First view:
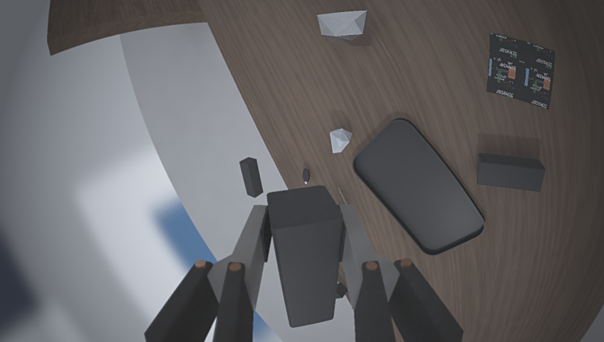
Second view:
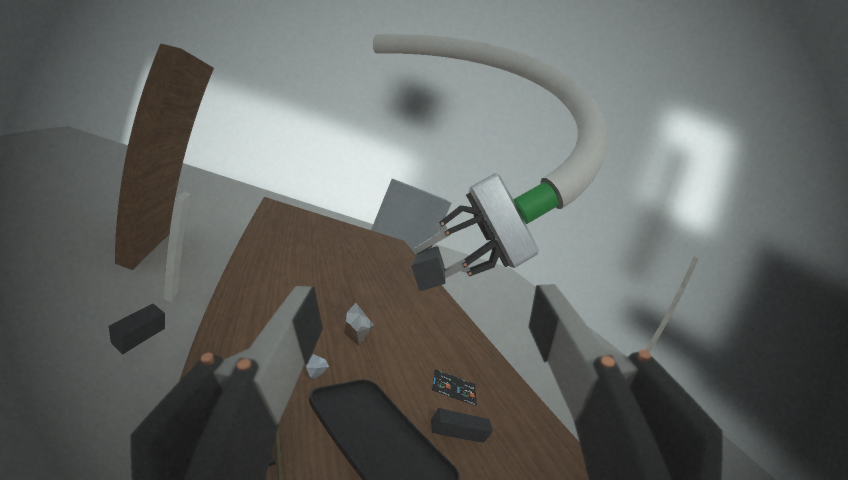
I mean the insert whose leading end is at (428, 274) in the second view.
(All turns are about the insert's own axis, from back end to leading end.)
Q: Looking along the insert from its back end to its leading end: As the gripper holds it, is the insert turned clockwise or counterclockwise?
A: Counterclockwise

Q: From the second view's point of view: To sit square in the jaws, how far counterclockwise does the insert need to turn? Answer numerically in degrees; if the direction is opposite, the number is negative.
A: 11.6
